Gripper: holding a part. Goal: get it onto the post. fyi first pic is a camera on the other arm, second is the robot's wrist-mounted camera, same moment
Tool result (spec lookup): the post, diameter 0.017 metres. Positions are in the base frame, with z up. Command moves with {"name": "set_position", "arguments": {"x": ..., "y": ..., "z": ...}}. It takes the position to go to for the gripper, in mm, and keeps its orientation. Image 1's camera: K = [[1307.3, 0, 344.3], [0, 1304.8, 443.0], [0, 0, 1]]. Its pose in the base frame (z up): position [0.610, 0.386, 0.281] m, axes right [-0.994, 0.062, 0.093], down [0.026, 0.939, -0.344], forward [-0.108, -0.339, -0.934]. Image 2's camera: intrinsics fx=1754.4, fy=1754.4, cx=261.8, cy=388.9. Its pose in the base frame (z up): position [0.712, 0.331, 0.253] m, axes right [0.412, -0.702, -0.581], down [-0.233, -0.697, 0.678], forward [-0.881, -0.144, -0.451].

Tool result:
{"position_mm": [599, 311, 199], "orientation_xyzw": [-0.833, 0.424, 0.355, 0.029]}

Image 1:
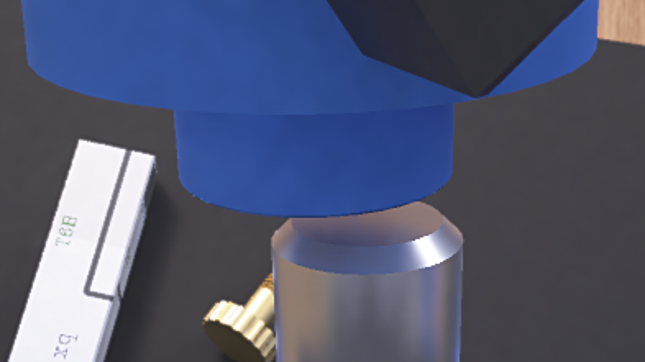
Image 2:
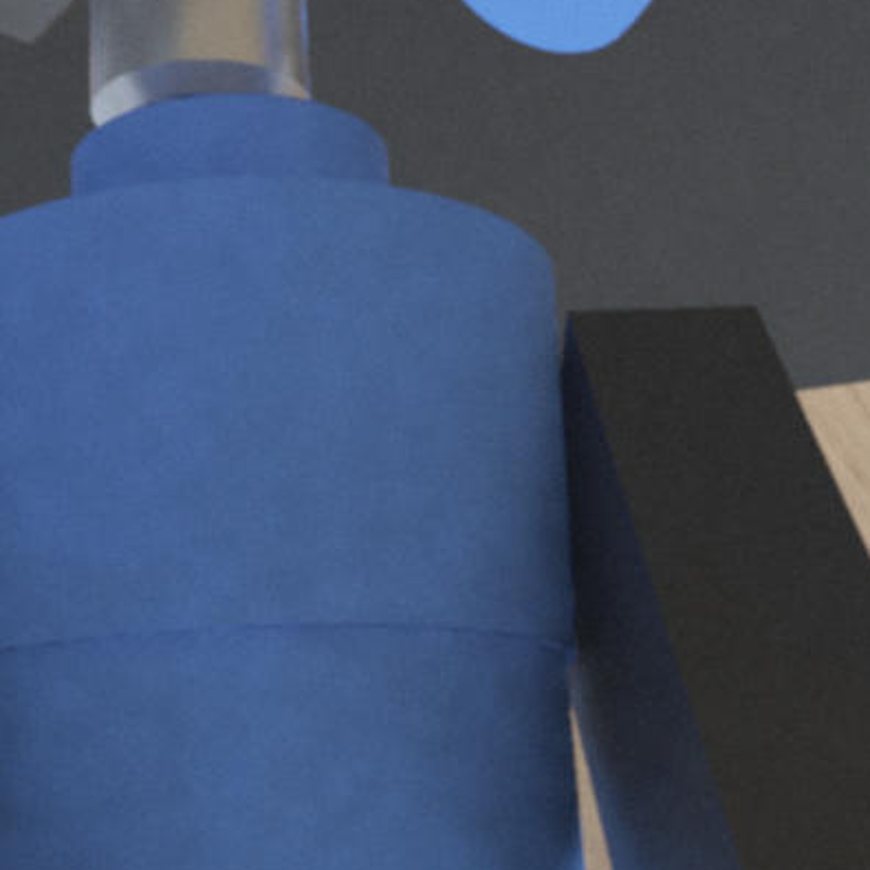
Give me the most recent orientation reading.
[-0.833, 0.424, 0.355, 0.029]
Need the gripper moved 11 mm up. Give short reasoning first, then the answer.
Now at [599, 311, 199]
Move by [0, 0, 11]
x: 599 + 0 = 599
y: 311 + 0 = 311
z: 199 + 11 = 210
Answer: {"name": "set_position", "arguments": {"x": 599, "y": 311, "z": 210}}
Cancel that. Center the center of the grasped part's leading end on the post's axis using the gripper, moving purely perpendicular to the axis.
{"name": "set_position", "arguments": {"x": 595, "y": 311, "z": 199}}
